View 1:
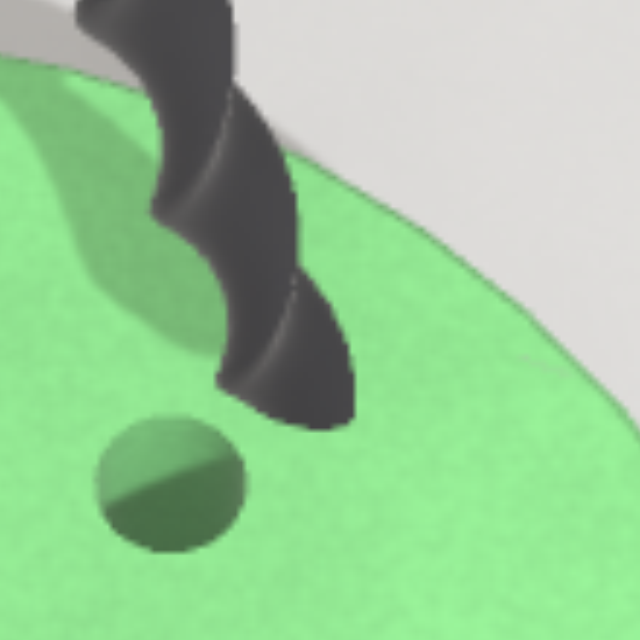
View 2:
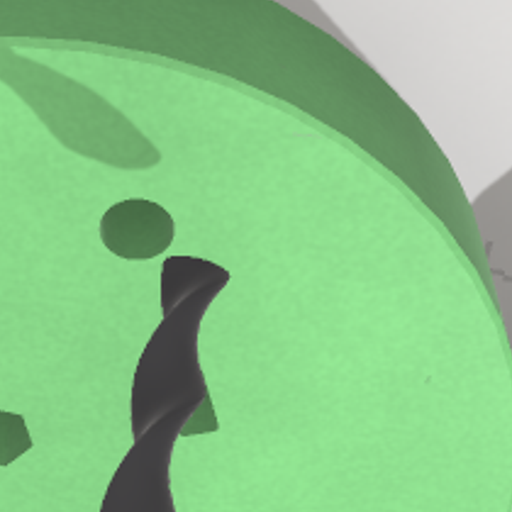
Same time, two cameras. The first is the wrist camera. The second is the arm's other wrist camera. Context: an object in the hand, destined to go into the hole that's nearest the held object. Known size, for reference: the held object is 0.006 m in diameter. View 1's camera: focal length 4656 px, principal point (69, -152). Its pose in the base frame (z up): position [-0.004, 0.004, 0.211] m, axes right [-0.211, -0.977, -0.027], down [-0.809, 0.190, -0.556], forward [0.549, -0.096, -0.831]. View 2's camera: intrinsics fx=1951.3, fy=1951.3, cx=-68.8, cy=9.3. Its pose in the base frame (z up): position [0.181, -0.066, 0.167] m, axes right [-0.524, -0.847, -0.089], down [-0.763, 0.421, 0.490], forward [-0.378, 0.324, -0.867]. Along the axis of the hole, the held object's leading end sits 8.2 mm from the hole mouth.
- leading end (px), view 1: (293, 397)
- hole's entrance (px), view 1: (170, 483)
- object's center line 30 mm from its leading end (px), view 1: (165, 44)
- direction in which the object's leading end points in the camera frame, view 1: [0.20, 0.55, 0.81]
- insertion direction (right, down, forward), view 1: [0.03, 0.56, 0.83]
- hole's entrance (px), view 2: (136, 229)
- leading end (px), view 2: (196, 269)
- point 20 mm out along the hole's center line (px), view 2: (137, 370)
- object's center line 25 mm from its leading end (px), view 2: (149, 472)
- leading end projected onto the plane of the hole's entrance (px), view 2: (194, 215)
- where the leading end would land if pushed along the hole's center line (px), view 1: (291, 479)
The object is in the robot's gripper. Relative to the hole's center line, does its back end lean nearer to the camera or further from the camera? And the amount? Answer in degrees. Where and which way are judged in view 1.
0°
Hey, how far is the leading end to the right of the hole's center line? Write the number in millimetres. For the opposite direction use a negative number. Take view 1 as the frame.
5
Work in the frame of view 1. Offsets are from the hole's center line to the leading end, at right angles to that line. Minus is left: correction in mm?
-5 mm
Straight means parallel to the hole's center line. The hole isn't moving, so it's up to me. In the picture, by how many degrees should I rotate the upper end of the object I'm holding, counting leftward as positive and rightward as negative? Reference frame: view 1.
-10°
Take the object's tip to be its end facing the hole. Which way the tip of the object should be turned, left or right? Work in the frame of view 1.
It should be turned to the left.
